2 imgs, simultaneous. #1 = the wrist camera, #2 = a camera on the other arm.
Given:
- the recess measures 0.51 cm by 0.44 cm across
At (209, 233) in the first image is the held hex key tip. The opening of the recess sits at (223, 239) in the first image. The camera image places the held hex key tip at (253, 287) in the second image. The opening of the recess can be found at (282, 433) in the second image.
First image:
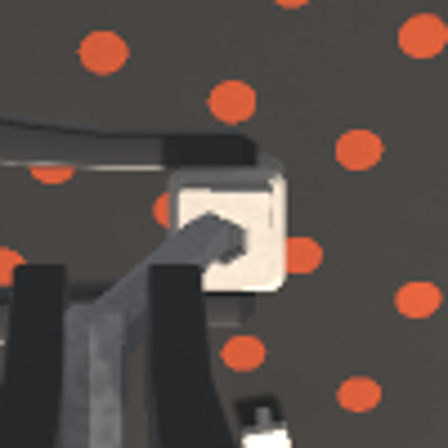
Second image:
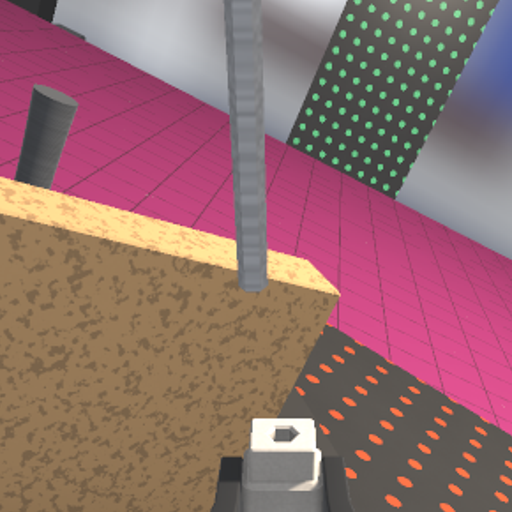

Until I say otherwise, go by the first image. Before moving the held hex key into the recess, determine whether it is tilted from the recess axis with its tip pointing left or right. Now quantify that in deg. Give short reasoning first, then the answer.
Tip at (209, 233)
50 mm back along its center line: (119, 320)
If it were straight, that would be at (182, 327)
The difference has a component of 64.2 px left
At about 13.39 px/mm, that's 64.2 / 13.39 = 4.8 mm
Its tail end leans asin(4.8 / 50) = 6° that way, so its tip points right
So: 6° right

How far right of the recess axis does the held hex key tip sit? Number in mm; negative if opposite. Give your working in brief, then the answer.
Tip at (209, 233), recess at (223, 239)
Gap along the axis ≈ 27.8 mm
Pushed straight in, it lands at (218, 199)
Its miss has a component of 5.4 px left
Scale that way ≈ 8.75 px/mm
Offset = 5.4 / 8.75 = 0.6 mm
So: -0.6

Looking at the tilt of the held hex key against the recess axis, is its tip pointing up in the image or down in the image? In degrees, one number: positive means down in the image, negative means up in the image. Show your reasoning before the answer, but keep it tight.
Tip at (209, 233)
50 mm back along its center line: (119, 320)
If it were straight, that would be at (182, 327)
The difference has a component of 5.4 px up in the image
At about 13.18 px/mm, that's 5.4 / 13.18 = 0.4 mm
Its tail end leans asin(0.4 / 50) = 0° that way
So: 0

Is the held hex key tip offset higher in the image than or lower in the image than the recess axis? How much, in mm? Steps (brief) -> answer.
Tip at (209, 233), recess at (223, 239)
Gap along the axis ≈ 27.8 mm
Pushed straight in, it lands at (218, 199)
Its miss has a component of 39.9 px up in the image
Scale that way ≈ 8.66 px/mm
Offset = 39.9 / 8.66 = 4.6 mm
So: 4.6 mm higher
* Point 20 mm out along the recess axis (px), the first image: (217, 266)
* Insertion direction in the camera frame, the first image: [0.10, -0.16, 0.98]
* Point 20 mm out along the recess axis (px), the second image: (282, 331)
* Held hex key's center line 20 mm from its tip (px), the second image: (248, 156)
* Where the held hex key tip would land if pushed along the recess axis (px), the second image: (256, 435)

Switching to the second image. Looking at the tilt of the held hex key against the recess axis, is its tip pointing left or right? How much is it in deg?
1° right

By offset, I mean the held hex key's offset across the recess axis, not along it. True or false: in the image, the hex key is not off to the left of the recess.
False
